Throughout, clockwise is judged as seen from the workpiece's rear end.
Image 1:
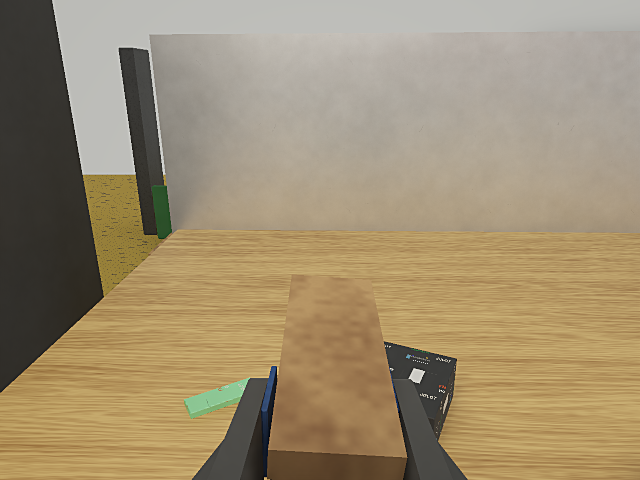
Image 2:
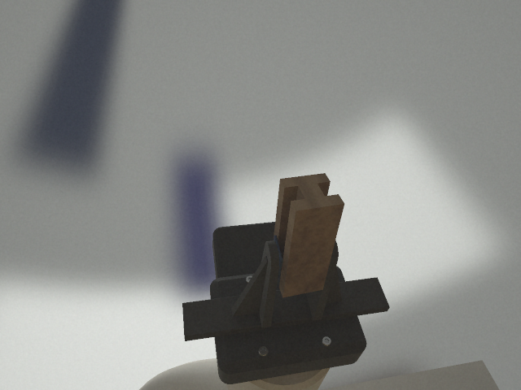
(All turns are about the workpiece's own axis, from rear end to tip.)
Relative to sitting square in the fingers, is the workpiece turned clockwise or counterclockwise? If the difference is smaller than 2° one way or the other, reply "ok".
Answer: Clockwise
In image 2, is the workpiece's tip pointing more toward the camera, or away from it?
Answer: Toward
